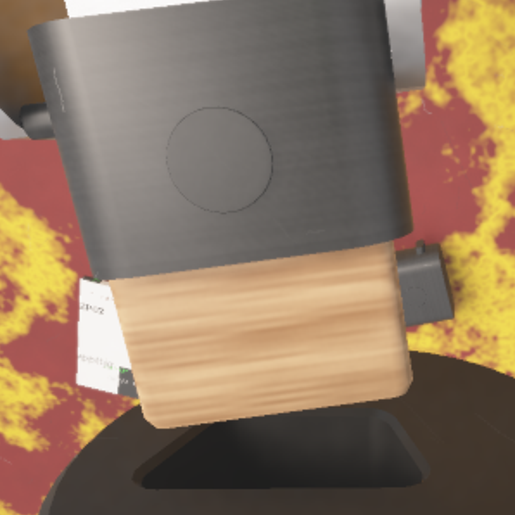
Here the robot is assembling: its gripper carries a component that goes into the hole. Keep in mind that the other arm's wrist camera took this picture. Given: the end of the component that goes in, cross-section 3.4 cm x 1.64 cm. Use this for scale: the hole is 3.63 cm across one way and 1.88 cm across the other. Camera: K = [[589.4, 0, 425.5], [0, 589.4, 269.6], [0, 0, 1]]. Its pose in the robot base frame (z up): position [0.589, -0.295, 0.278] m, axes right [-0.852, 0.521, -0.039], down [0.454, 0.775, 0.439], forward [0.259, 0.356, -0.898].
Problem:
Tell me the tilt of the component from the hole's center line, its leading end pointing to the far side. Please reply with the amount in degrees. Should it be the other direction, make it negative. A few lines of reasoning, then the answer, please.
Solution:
If it were straight, the component would be seen about 64° from end-on
It's seen about 68° from end-on
Its back end leans 68 - 64 = 4° to the far side, so its leading end points to the near side
So: -4

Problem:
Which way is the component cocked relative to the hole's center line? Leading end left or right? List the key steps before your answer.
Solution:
Leading end at (290, 386)
30 mm back along its center line: (248, 167)
If it were straight, that would be at (282, 166)
The difference has a component of 34.7 px left
At about 8.28 px/mm, that's 34.7 / 8.28 = 4.2 mm
Its back end leans asin(4.2 / 30) = 8° that way, so its leading end points right
So: right

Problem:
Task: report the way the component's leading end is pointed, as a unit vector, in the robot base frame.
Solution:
[0.39, 0.90, 0.21]

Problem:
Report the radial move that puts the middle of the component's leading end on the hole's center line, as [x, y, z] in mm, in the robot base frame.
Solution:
[0.0, 0.0, 0.0]

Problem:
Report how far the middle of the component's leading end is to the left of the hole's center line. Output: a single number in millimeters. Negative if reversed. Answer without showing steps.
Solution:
0.0
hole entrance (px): (292, 443)
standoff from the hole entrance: 8.8 mm
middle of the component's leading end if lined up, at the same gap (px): (290, 386)
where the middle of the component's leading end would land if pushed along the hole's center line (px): (293, 443)
